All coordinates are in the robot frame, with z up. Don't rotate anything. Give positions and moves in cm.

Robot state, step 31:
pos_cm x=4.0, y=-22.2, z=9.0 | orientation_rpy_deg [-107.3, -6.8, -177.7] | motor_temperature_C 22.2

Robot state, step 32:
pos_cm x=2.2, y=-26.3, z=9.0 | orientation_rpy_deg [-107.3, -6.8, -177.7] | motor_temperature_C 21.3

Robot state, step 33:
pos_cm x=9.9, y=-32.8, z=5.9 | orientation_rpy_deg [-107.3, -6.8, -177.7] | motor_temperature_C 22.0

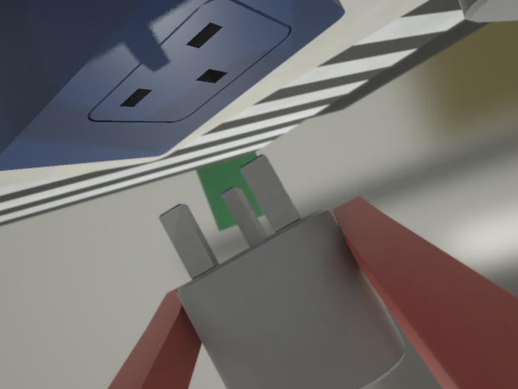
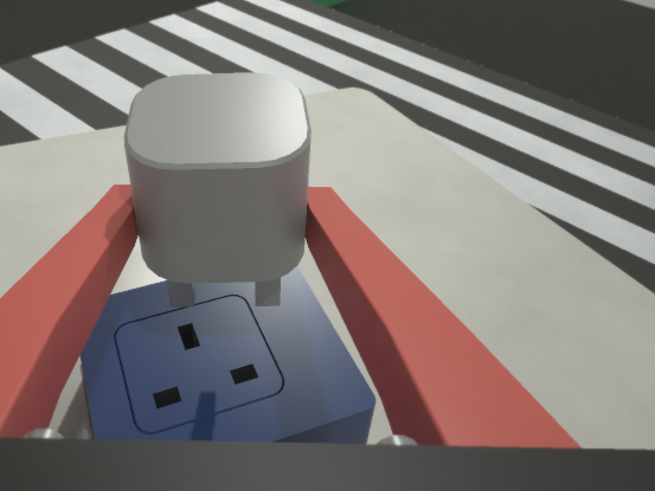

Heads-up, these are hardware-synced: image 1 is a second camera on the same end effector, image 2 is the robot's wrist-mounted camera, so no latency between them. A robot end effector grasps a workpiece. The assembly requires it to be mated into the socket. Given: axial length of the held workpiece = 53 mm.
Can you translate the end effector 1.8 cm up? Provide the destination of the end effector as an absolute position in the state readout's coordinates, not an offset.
x=9.9, y=-32.8, z=7.7
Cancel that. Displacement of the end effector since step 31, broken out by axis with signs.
x=5.9, y=-10.6, z=-3.1
